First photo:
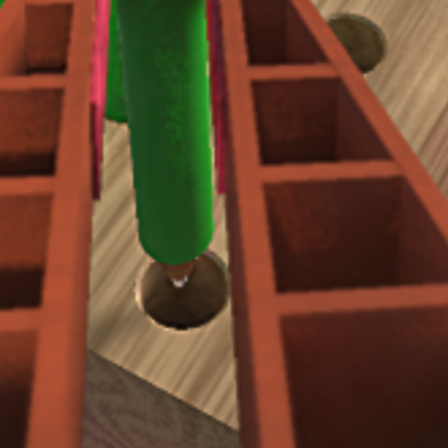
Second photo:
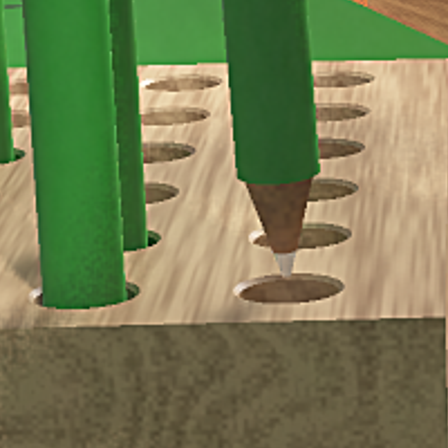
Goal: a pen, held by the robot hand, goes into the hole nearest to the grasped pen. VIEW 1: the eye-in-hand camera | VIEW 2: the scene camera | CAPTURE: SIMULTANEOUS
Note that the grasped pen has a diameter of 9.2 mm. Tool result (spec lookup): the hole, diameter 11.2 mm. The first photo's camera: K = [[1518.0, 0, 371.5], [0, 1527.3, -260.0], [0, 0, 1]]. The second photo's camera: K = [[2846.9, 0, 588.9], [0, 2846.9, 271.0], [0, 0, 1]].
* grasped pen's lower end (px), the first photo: (179, 284)
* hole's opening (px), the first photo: (183, 286)
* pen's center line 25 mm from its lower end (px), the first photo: (171, 164)
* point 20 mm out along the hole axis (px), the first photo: (184, 193)
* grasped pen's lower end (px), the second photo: (286, 275)
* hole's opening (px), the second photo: (288, 288)
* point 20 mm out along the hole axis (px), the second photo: (281, 112)
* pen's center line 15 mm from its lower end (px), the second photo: (276, 144)
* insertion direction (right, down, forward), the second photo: [0.01, 0.96, 0.27]
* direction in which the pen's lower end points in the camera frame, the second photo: [0.05, 0.95, 0.29]
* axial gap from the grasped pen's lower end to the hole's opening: 2 mm
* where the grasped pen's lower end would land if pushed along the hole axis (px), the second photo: (287, 290)
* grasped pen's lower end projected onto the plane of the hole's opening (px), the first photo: (179, 291)
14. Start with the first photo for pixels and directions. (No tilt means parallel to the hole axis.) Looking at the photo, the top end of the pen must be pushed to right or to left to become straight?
right
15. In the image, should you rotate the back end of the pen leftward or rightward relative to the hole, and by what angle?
Rightward, 2°
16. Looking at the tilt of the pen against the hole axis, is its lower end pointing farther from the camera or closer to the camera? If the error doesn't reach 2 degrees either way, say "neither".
neither
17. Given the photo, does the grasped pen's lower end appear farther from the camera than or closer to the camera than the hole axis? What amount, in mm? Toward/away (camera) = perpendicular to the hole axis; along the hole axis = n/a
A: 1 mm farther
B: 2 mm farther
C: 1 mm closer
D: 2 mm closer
C
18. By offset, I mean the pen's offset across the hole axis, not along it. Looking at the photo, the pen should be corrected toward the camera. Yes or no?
No
